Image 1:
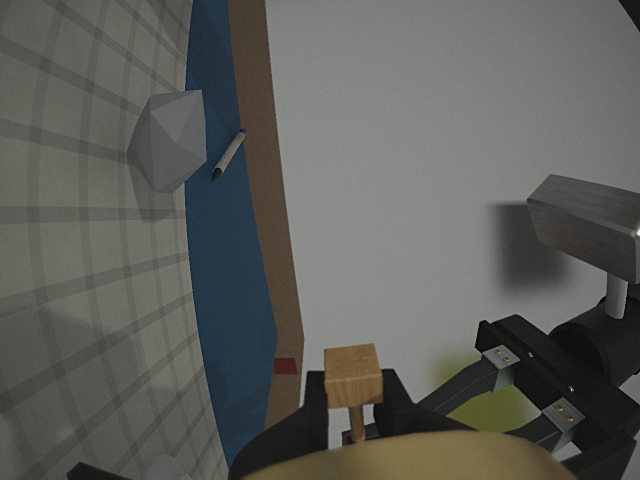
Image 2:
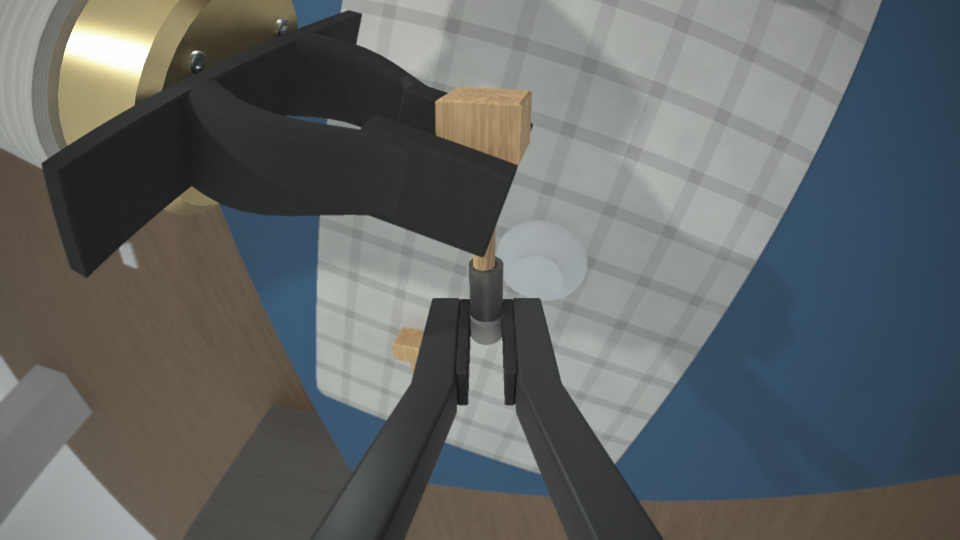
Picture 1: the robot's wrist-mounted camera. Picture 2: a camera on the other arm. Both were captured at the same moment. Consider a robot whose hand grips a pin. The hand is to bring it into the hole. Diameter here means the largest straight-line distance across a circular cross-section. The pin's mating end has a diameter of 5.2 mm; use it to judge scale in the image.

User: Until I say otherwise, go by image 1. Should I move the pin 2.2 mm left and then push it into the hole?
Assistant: Not yet. Swing the pin's back end 4° right, pivoting on its tip. Then make that move, and push it straight in.
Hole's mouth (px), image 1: (352, 440)
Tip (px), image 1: (358, 438)
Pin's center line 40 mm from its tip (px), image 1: (351, 362)
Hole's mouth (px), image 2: (486, 264)
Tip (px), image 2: (483, 265)
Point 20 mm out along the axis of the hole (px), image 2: (485, 189)
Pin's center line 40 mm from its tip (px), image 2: (486, 96)
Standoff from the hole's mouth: 1.2 mm
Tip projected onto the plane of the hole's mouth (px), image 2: (483, 269)
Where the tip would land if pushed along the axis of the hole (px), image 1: (358, 439)
